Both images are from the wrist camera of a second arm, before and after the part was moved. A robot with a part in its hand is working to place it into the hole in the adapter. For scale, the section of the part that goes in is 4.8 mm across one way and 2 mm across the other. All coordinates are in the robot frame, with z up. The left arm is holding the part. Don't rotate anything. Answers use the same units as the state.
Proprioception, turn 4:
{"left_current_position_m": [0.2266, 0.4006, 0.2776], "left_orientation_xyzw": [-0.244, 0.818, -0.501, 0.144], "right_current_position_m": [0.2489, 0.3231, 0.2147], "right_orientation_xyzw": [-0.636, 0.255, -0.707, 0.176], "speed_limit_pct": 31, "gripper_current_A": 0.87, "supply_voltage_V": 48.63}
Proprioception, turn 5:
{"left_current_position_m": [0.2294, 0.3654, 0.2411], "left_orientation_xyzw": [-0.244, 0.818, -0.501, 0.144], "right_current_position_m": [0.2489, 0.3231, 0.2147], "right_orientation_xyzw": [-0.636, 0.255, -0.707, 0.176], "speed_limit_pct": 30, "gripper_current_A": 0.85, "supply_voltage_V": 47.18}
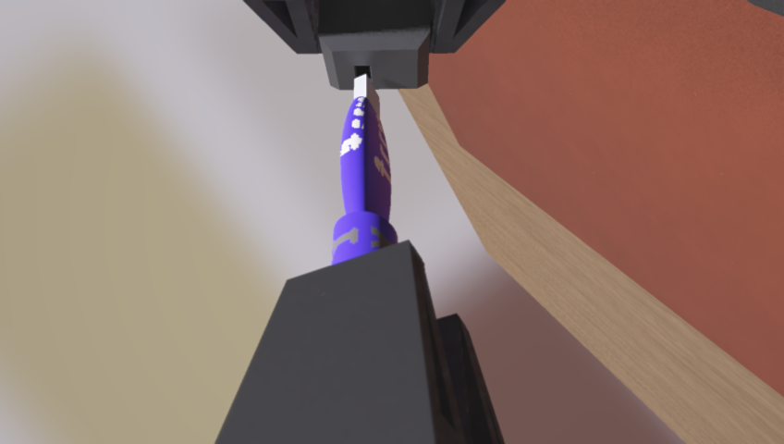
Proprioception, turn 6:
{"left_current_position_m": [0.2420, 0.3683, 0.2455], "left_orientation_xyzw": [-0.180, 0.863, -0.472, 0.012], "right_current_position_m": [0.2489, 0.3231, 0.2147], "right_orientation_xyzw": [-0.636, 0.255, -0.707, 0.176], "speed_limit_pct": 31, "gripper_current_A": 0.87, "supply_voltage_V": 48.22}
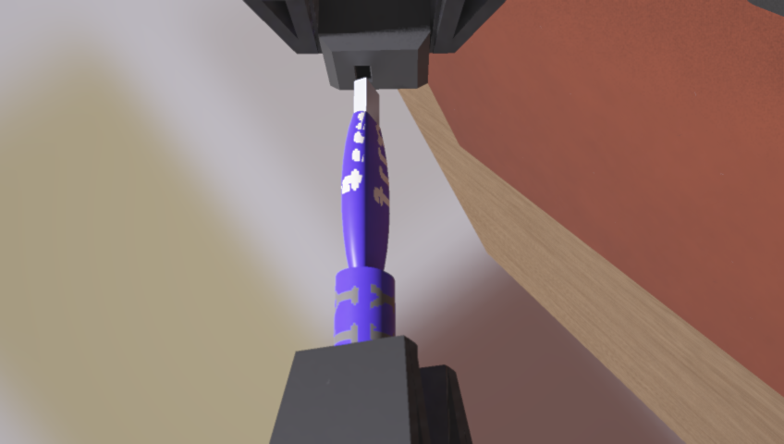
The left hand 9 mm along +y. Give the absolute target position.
[0.2420, 0.3773, 0.2455]
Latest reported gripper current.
0.87 A
